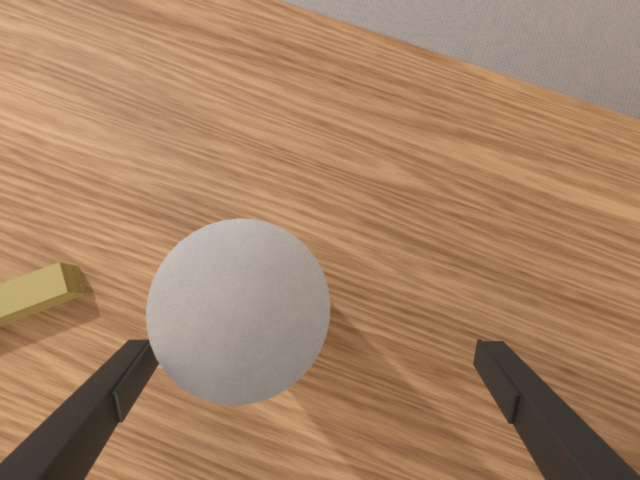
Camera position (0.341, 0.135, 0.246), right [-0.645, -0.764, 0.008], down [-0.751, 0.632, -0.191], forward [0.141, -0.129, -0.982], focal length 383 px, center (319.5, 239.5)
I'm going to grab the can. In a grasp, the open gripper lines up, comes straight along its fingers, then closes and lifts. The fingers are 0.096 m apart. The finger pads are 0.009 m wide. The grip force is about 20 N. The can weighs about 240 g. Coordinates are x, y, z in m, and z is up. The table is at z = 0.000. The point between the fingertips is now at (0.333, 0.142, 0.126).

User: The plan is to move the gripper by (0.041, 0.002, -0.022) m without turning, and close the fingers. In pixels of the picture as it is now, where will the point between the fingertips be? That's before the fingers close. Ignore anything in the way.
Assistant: (242, 261)

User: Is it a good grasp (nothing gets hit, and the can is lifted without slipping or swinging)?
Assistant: Yes.

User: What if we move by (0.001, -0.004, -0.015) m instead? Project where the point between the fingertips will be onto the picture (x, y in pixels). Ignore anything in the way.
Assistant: (324, 336)

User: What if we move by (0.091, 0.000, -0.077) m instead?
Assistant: (206, 202)
